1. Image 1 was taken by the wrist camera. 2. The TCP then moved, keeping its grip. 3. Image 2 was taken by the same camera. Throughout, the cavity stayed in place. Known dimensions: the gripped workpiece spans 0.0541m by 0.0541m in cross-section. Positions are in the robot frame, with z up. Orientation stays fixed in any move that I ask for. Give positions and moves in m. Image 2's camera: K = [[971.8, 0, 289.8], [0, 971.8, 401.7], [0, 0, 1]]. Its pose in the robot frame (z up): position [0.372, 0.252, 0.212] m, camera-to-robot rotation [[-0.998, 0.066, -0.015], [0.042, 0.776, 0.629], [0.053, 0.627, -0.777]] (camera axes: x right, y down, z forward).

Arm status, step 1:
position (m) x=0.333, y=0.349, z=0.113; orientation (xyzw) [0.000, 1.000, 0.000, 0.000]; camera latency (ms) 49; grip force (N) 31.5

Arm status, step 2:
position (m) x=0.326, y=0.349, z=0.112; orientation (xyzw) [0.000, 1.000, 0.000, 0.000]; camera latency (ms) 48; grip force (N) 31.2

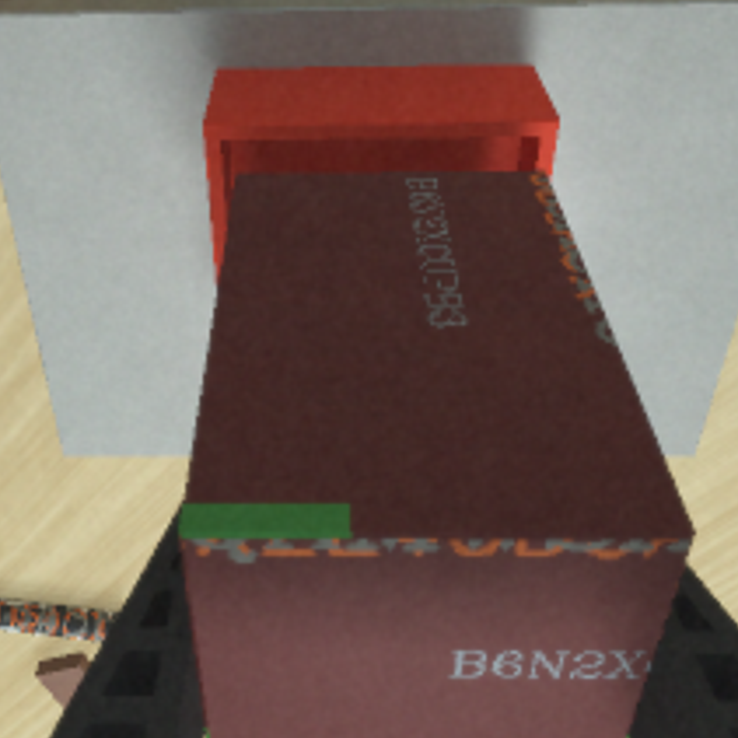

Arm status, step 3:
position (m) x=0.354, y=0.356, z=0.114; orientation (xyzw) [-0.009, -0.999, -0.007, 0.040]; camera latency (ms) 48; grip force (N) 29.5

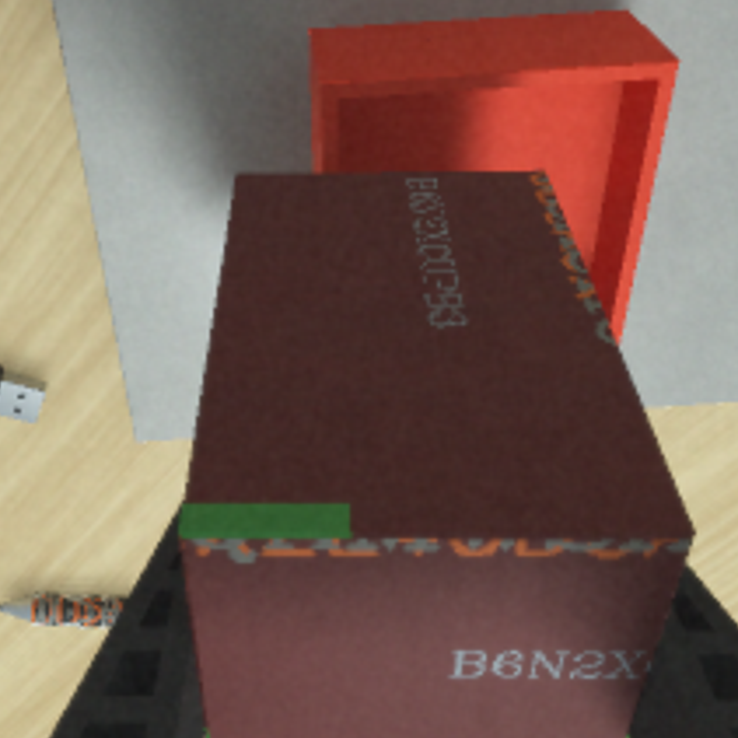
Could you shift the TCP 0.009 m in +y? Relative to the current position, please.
x=0.000, y=0.009, z=0.000
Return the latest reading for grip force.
29.5 N
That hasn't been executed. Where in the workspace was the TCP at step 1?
x=0.333, y=0.349, z=0.113
